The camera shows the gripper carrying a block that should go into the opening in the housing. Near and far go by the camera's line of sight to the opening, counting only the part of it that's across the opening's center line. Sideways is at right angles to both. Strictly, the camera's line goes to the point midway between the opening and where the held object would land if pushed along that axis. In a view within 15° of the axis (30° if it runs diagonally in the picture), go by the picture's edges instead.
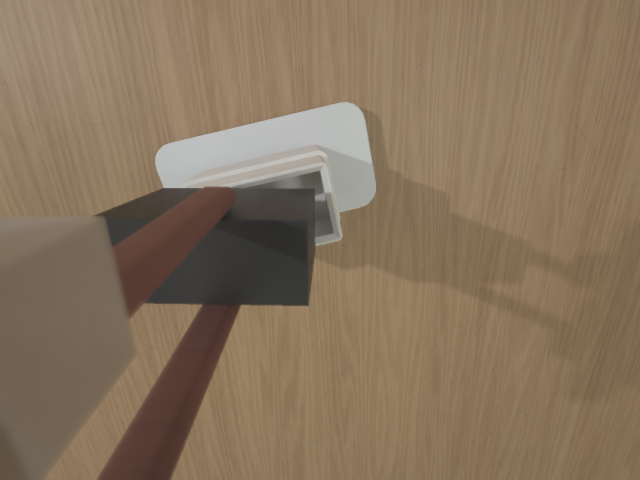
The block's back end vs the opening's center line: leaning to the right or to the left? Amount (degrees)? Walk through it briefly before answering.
Leading end at (241, 220)
30 mm back along its center line: (217, 246)
If it were straight, that would be at (226, 247)
The difference has a component of 8.3 px to the left
At about 3.3 px/mm, that's 8.3 / 3.3 = 2.5 mm
Its back end leans asin(2.5 / 30) = 5° that way, so its leading end points to the right
Answer: Left, 5°

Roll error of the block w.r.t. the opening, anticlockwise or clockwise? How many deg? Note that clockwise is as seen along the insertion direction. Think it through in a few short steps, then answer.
Across its leading end, its midline runs from (168, 219) to (315, 220)
Matched to the opening, that would run from (172, 234) to (313, 204)
So it's rolled about 13° clockwise
Answer: Clockwise, 13°

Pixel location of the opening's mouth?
(256, 220)

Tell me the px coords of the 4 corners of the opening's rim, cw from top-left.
(173, 205), (320, 171), (334, 234), (196, 266)

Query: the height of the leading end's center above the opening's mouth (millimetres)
5.0 mm

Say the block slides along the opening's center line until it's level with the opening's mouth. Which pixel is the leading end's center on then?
(243, 216)
